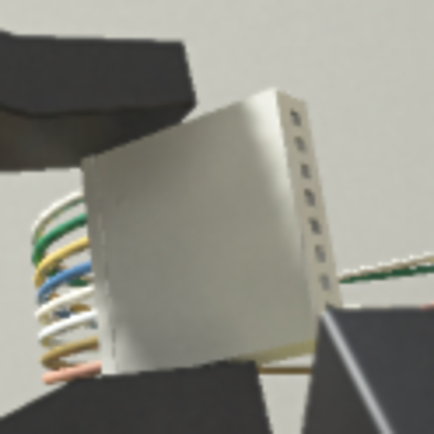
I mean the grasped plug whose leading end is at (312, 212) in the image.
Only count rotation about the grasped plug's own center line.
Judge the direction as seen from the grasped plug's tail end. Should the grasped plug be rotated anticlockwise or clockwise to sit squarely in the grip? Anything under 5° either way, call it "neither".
Clockwise
